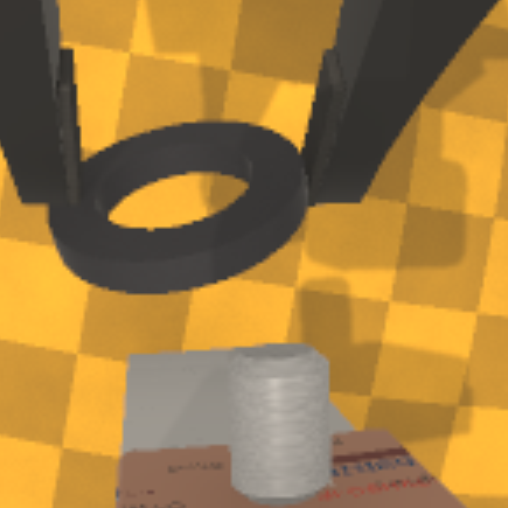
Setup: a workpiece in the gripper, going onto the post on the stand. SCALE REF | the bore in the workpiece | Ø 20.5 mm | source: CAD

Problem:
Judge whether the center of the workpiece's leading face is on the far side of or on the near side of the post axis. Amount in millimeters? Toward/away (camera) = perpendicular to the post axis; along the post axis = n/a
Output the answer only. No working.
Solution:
near side, 2.5 mm
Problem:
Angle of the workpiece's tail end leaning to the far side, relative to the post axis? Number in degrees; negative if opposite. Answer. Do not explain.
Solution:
-30
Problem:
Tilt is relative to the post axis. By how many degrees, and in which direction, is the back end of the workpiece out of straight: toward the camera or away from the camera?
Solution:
30°, toward the camera
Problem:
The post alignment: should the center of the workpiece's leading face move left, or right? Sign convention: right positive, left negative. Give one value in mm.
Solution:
+11.7
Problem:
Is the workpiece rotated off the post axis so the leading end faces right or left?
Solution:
right
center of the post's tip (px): x=276, y=350
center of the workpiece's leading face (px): x=181, y=214
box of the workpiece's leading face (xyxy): [58, 150, 307, 296]
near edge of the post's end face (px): x=279, y=358
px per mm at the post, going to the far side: 1.6
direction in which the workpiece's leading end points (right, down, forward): [0.22, 0.87, 0.44]
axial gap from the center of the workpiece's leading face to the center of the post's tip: 19.4 mm
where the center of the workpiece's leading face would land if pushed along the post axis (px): x=189, y=359
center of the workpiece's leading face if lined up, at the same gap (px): x=269, y=207
